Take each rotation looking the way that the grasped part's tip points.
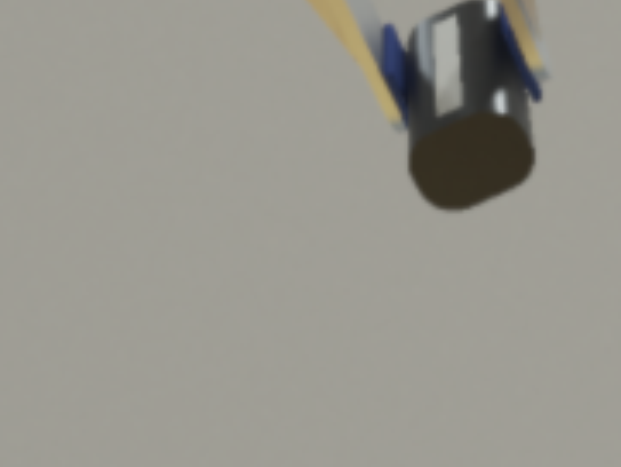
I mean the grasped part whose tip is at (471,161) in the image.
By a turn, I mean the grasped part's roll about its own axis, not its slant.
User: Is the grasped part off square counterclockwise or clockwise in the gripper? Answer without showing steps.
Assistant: clockwise
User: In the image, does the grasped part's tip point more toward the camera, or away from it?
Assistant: toward
